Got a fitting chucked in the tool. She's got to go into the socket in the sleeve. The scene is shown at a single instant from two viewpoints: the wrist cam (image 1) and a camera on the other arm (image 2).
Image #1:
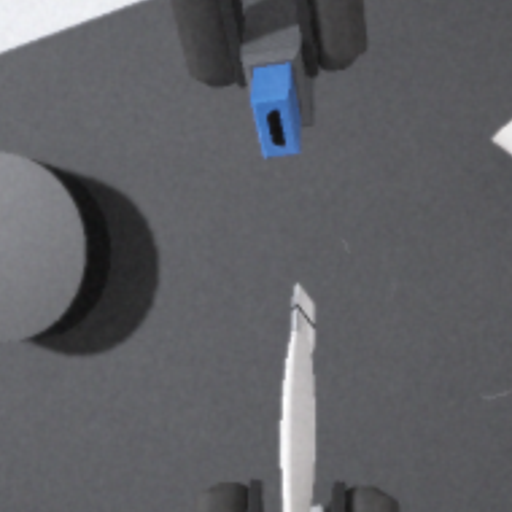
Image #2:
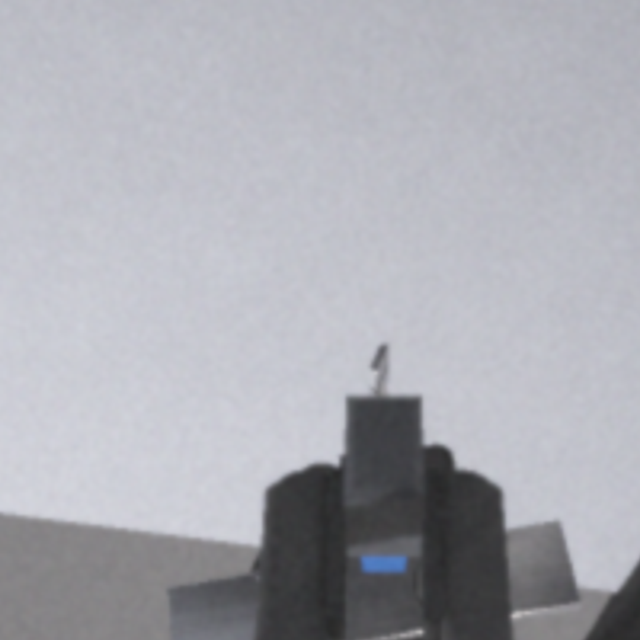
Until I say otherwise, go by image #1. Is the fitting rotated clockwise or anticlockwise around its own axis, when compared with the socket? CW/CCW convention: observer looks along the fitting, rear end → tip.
Anticlockwise
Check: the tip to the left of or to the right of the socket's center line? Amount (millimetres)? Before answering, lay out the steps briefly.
Tip at (302, 295), socket at (275, 128)
Gap along the axis ≈ 2.8 mm
Pushed straight in, it lands at (303, 282)
Its miss has a component of 33.7 px to the right
Scale that way ≈ 7.12 px/mm
Offset = 33.7 / 7.12 = 4.7 mm
Answer: 4.7 mm right
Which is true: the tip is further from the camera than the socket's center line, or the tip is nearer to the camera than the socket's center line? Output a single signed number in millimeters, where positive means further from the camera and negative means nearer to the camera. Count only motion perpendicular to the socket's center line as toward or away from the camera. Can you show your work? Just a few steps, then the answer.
Image #1: tip at (302, 295), socket at (275, 128)
Image #2: tip at (378, 357), socket at (383, 537)
Let g be the gap along the axis, d the offset away from image #1's camera, and s the offset to the right in image #1
s ≈ 4.7 mm
In image #1 it looks 23.3 mm out along the axis: 0.55 g + 0.83 d - 0.03 s = 23.3
In image #2 it looks -23.6 mm out along the axis: 0.39 g - 0.9 d - 0.19 s = -23.6
Solving: g = 2.7 mm, d = 26.4 mm
Answer: 26.4
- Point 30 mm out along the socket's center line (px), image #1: (265, 288)
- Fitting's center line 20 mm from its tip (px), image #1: (300, 396)
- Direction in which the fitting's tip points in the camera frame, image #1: [0.02, -0.78, 0.62]
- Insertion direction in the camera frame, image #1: [0.02, -0.78, 0.62]
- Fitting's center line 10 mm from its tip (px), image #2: (378, 394)
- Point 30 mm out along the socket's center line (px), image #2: (383, 619)
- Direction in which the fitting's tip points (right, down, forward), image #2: [0.00, -0.51, -0.86]
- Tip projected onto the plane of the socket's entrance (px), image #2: (378, 345)
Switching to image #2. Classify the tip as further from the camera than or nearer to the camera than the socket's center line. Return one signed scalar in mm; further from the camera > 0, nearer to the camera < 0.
26.7
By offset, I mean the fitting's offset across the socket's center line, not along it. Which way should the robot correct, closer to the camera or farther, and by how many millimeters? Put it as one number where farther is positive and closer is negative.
-26.7 mm
